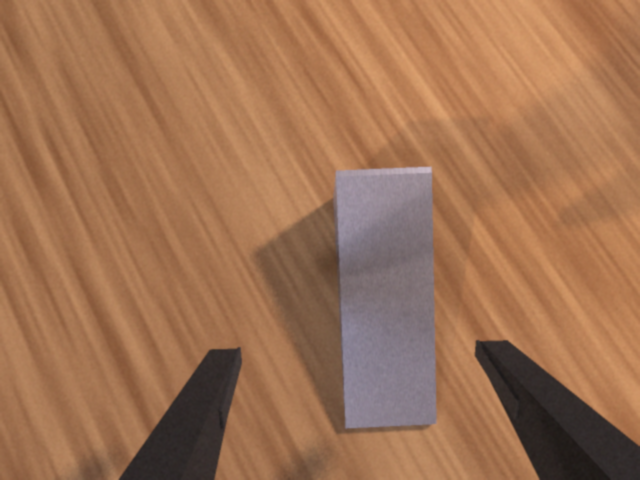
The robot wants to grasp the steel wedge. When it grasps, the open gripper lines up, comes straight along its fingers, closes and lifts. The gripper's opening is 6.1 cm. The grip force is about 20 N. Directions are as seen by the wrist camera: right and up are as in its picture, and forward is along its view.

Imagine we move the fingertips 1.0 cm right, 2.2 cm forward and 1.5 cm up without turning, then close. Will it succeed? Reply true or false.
false

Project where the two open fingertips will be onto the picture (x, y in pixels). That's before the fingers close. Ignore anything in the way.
(285, 288) and (482, 282)

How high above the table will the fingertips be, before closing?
2.4 cm
